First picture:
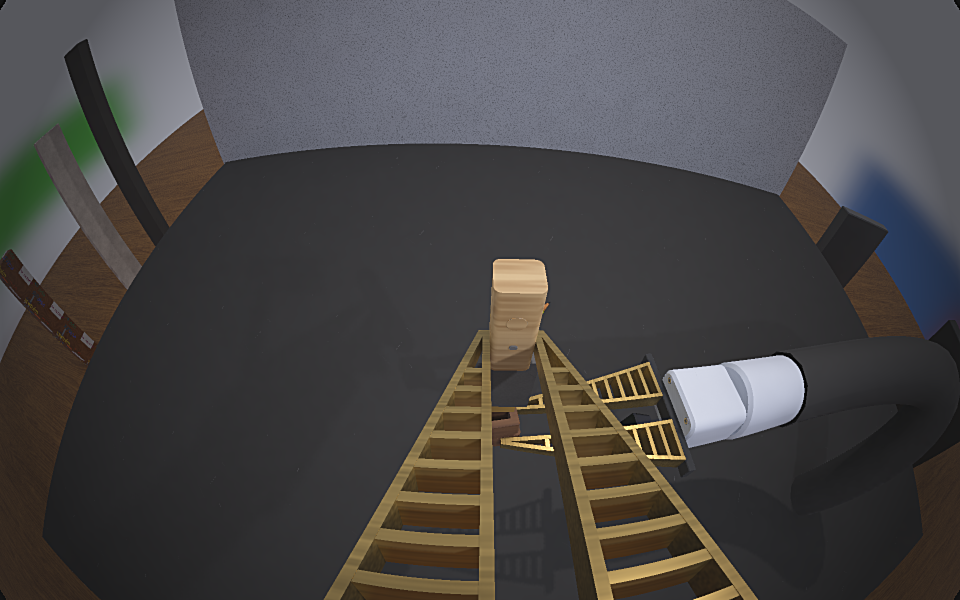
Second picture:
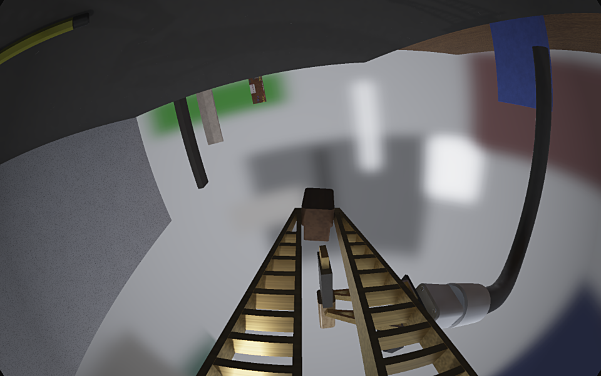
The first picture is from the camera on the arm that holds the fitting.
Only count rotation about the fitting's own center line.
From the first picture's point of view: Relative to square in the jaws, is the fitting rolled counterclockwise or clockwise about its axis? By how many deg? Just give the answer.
0 degrees

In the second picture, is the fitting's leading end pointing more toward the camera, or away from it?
Toward

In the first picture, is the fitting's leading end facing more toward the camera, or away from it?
Away
